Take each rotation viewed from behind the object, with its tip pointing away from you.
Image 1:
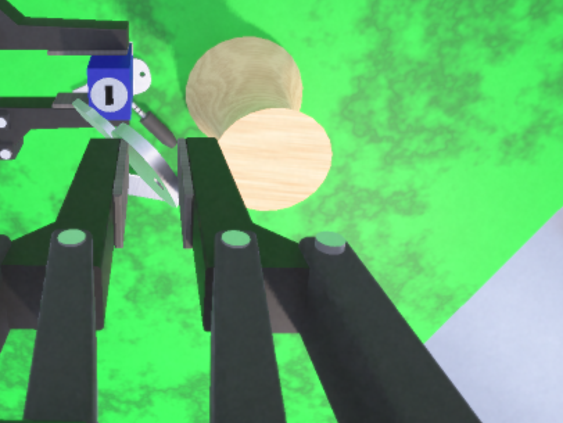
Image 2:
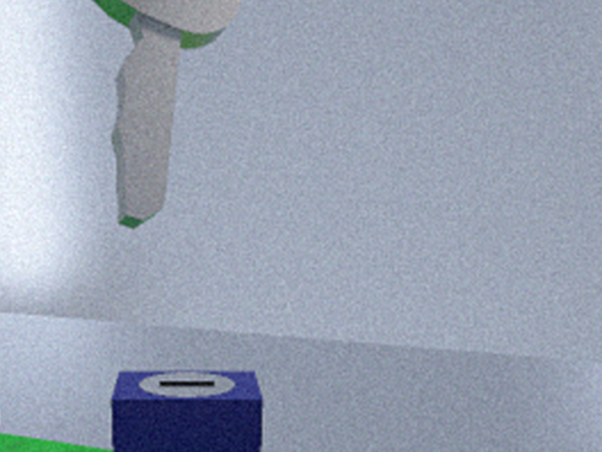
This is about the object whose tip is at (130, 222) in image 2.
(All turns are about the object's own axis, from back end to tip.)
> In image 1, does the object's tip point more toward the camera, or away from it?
Away
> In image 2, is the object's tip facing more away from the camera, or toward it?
Toward
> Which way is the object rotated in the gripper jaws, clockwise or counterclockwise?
Counterclockwise
